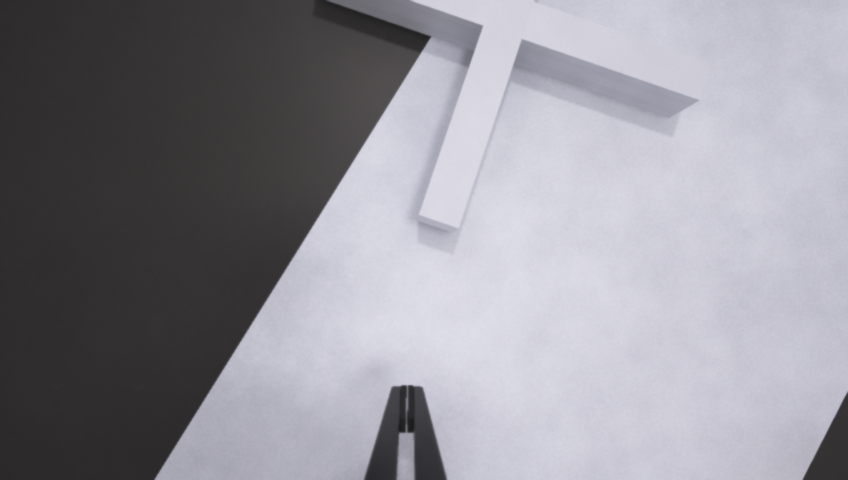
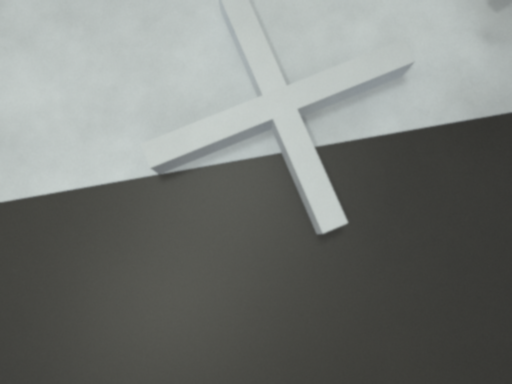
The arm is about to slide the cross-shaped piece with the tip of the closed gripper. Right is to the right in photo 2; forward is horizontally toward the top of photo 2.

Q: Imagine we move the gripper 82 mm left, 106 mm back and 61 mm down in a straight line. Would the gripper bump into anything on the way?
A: Yes
